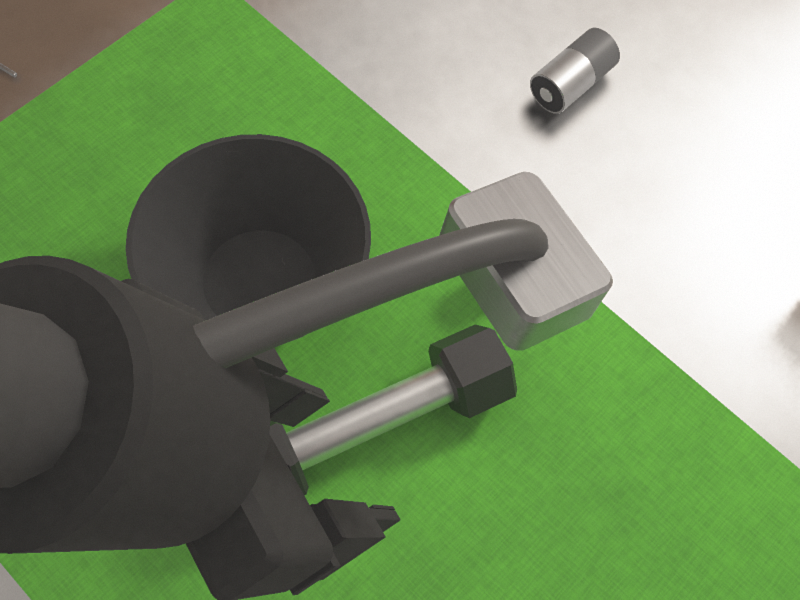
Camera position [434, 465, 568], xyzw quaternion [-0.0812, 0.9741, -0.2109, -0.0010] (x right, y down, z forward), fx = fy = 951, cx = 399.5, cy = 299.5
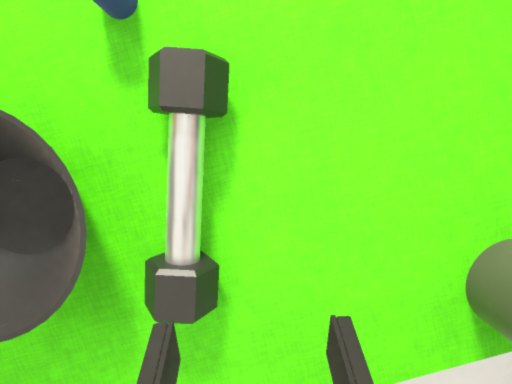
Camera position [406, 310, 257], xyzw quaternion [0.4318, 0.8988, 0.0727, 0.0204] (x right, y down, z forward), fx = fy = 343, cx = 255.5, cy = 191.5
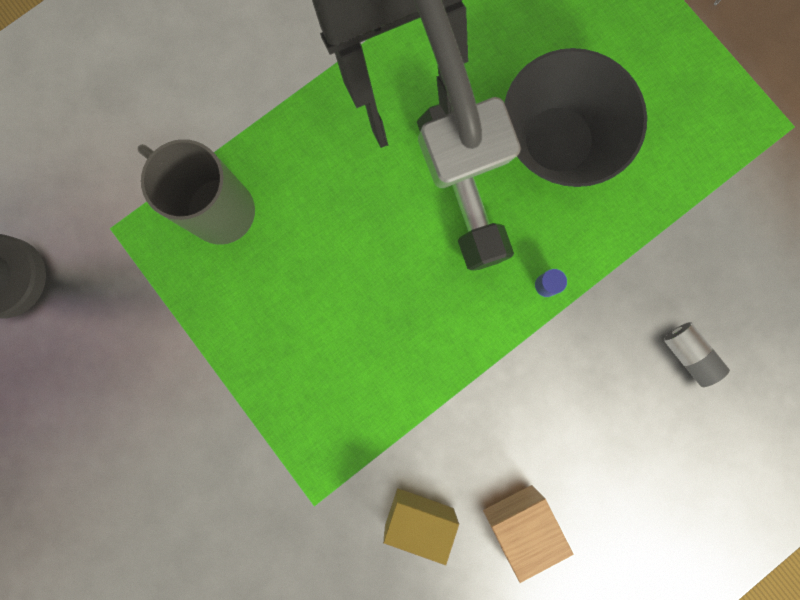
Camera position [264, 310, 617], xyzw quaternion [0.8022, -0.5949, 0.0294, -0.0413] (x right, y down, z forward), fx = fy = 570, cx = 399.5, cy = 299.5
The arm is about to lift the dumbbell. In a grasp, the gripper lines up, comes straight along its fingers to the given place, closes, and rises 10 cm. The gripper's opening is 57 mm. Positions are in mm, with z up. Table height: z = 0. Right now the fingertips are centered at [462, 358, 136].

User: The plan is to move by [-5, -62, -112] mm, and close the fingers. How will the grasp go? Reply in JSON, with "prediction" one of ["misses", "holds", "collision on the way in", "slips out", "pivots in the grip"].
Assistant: {"prediction": "holds"}

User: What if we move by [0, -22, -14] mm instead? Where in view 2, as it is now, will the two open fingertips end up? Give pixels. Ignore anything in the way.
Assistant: [140, 290] and [279, 285]
